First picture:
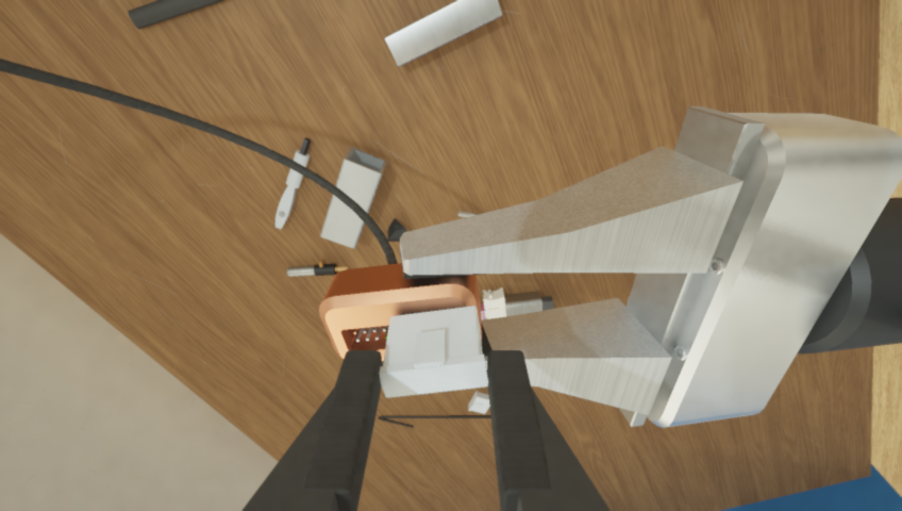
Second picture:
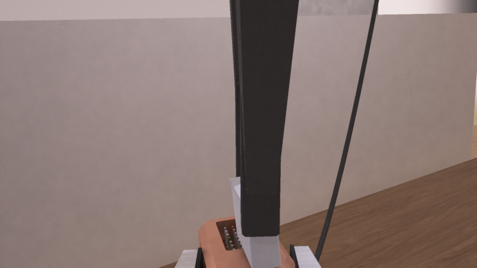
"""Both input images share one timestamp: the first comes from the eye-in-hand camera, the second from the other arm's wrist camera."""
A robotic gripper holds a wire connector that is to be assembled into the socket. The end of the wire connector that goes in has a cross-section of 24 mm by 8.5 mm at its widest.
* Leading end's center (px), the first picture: (435, 322)
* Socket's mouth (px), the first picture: (384, 337)
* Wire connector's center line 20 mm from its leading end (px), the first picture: (433, 379)
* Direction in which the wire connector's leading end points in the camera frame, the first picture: [-0.01, -0.55, 0.83]
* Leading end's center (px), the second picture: (257, 248)
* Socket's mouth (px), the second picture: (232, 233)
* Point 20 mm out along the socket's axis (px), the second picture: (227, 179)
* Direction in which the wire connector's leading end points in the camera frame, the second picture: [0.11, 0.97, 0.23]
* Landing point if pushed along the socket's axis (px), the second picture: (257, 251)
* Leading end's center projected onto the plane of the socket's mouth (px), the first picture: (435, 319)
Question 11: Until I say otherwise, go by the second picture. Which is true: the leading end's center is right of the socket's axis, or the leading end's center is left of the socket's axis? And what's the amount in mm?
Right, 8 mm
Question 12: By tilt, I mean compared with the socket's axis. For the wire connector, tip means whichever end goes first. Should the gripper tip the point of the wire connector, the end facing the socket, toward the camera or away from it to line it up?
Toward the camera
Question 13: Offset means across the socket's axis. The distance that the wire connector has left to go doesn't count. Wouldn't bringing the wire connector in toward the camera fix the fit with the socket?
No
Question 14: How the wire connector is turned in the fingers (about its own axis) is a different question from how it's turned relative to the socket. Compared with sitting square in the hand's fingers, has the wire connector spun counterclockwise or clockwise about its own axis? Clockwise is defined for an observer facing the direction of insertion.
Counterclockwise
